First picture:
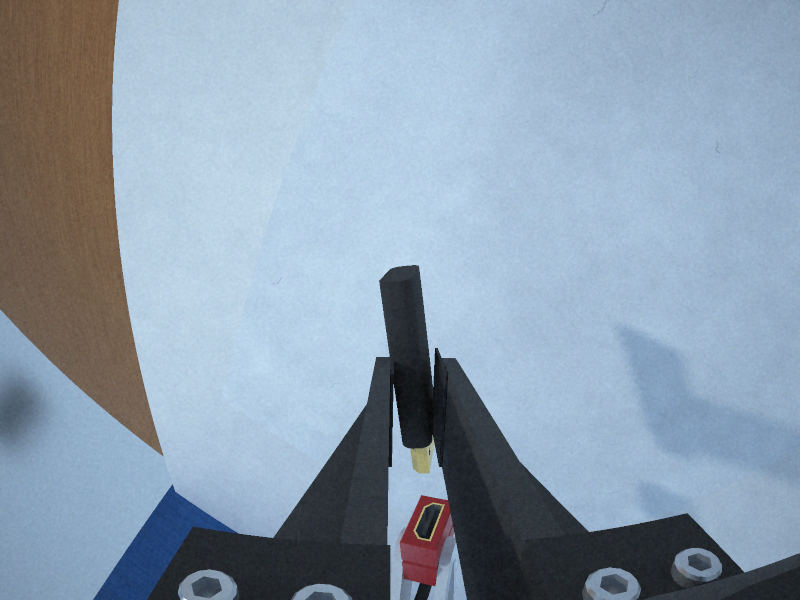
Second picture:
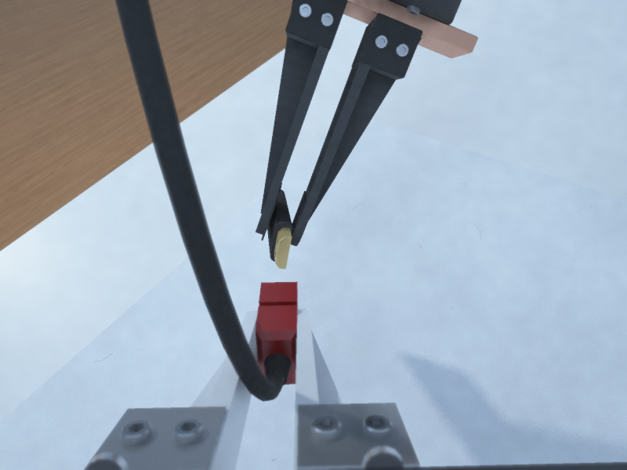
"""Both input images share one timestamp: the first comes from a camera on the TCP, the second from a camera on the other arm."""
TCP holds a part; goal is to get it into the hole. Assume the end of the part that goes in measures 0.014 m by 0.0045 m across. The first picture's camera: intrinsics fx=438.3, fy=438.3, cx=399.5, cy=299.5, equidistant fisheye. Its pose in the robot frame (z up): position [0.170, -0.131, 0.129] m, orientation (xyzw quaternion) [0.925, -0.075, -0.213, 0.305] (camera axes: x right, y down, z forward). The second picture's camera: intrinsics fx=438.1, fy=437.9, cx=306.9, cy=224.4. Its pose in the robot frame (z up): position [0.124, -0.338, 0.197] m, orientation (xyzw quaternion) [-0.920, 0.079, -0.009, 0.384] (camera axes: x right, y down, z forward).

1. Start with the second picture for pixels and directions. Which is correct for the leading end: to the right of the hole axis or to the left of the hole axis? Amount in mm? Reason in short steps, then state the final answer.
Leading end at x=283, y=253, hole at x=280, y=307
Gap along the axis ≈ 29.1 mm
Pushed straight in, it lands at x=280, y=302
Its miss has a component of 0.4 px left
Scale that way ≈ 3.06 px/mm
Offset = 0.4 / 3.06 = 0.1 mm
=> left, 0.1 mm

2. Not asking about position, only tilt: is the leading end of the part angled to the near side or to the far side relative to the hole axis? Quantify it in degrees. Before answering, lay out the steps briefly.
Leading end at x=283, y=253
50 mm back along its center line: x=275, y=206
If it were straight, that would be at x=286, y=196
The difference has a component of 10.5 px to the far side
At about 1.84 px/mm, that's 10.5 / 1.84 = 5.7 mm
Its rear end leans asin(5.7 / 50) = 7° that way, so its leading end points to the near side
=> near side, 7°

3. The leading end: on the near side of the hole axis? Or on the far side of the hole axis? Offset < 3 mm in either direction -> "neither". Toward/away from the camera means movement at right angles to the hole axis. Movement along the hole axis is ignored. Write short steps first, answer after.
The second picture: leading end at x=283, y=253, hole at x=280, y=307
The first picture: leading end at x=423, y=458, hole at x=428, y=520
Let g be the gap along the axis, d the offset away from the second picture's camera, and s the offset to the right in the second picture
s ≈ -0.1 mm
In the second picture it looks 20.4 mm out along the axis: 0.65 g - 0.76 d = 20.4
In the first picture it looks 16.9 mm out along the axis: 0.63 g + 0.75 d - 0.19 s = 16.9
Solving: g = 29.1 mm, d = -1.9 mm
=> neither

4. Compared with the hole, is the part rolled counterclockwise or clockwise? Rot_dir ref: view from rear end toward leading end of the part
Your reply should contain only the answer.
counterclockwise
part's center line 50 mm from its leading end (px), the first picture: x=400, y=274
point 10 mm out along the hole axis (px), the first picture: x=427, y=500
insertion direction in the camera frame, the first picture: [0.06, 0.93, 0.37]
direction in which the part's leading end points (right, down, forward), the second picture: [0.13, 0.40, -0.91]
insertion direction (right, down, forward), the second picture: [0.02, 0.49, -0.87]
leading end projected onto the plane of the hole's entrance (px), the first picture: x=426, y=525
